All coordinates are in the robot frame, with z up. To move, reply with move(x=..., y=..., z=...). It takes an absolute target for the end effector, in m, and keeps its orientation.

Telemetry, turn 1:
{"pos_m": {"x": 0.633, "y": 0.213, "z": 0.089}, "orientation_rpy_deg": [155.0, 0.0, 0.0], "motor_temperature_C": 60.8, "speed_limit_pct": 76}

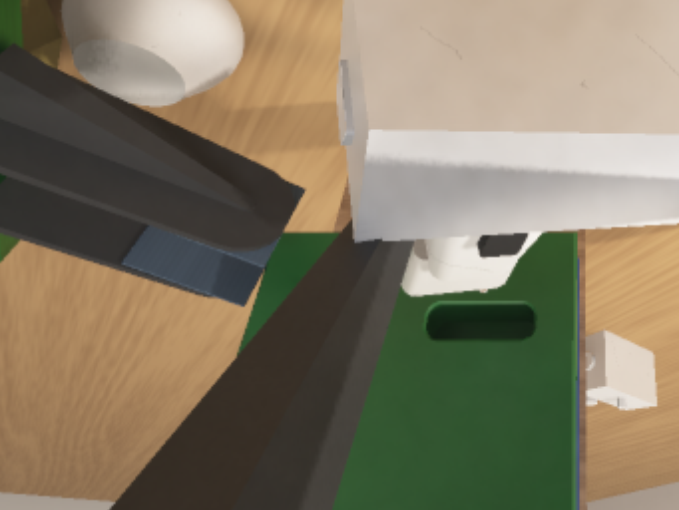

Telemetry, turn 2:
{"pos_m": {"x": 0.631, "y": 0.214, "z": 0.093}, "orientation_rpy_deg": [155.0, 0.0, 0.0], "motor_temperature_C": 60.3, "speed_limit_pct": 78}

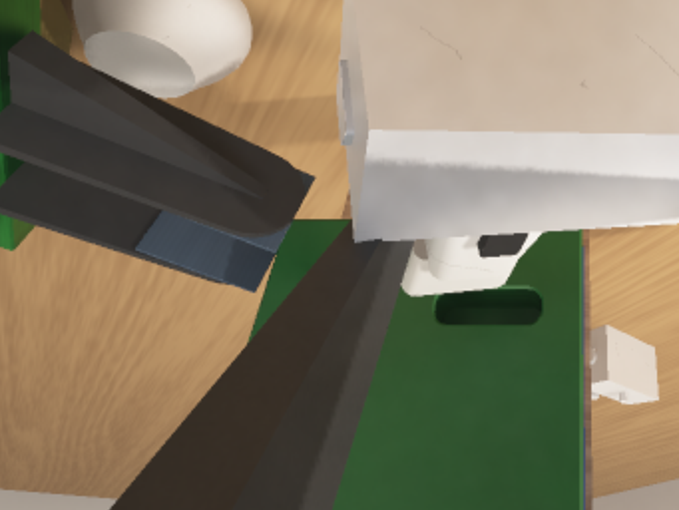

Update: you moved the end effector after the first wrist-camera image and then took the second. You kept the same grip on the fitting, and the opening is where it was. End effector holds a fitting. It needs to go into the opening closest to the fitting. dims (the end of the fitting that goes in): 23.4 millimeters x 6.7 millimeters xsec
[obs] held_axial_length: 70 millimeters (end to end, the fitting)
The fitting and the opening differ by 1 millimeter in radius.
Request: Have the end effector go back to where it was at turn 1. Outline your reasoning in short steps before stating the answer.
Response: Now at {"x": 0.631, "y": 0.214, "z": 0.093}
Move by {"x": 0.002, "y": -0.001, "z": -0.004}
x: 0.631 + 0.002 = 0.633
y: 0.214 - 0.001 = 0.213
z: 0.093 - 0.004 = 0.089
Final answer: move(x=0.633, y=0.213, z=0.089)
